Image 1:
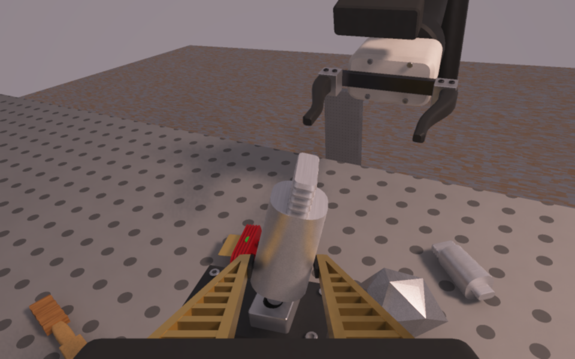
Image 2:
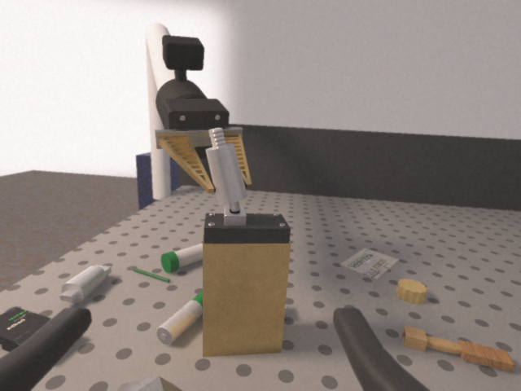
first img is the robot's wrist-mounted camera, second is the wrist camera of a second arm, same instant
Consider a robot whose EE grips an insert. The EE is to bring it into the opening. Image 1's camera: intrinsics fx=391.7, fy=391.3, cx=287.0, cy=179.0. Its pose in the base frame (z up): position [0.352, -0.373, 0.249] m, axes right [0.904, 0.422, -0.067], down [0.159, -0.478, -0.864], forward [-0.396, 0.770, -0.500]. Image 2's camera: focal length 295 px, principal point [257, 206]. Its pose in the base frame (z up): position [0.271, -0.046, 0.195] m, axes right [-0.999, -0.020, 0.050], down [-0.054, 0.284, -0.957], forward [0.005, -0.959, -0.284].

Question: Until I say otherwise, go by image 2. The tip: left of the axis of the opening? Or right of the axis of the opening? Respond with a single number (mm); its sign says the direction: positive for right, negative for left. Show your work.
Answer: Tip at [235, 208], opening at [235, 210]
Gap along the axis ≈ 1.4 mm
Pushed straight in, it lands at [234, 210]
Its miss has a component of 0.1 px left
Scale that way ≈ 1.26 px/mm
Offset = 0.1 / 1.26 = 0.1 mm
Final answer: -0.1

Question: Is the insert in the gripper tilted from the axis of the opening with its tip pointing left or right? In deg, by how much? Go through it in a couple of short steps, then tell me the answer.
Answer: Tip at [235, 208]
50 mm back along its center line: [219, 146]
If it were straight, that would be at [236, 145]
The difference has a component of 17.4 px left
At about 1.35 px/mm, that's 17.4 / 1.35 = 12.9 mm
Its back end leans asin(12.9 / 50) = 15° that way, so its tip points right
Final answer: Right, 15°

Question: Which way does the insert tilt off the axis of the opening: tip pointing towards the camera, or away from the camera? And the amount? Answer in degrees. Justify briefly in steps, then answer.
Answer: If it were straight, the insert would be seen about 73° from end-on
It's seen about 72° from end-on
Its back end leans 73 - 72 = 1° towards the camera, so its tip points away from the camera
Final answer: Away, 1°

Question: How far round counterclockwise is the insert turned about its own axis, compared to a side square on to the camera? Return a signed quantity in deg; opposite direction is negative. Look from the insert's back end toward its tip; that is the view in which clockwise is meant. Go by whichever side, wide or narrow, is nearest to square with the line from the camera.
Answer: +9

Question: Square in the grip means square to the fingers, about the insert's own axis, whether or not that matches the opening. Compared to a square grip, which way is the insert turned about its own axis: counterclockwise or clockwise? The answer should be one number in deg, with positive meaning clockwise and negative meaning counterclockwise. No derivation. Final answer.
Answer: +7

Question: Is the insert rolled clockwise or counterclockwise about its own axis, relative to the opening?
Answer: Counterclockwise
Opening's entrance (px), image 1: [276, 293]
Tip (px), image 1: [276, 291]
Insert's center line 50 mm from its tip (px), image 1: [299, 198]
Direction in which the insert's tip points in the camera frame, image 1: [-0.18, 0.81, 0.55]
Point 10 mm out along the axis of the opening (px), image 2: [235, 198]
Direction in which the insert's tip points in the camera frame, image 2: [0.21, 0.93, 0.31]
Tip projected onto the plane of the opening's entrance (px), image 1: [276, 293]

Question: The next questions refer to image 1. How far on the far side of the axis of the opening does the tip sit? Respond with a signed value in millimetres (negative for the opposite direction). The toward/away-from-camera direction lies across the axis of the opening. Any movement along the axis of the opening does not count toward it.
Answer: -0.1

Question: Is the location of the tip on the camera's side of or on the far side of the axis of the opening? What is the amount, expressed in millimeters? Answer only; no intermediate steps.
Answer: Camera's side, 0.1 mm
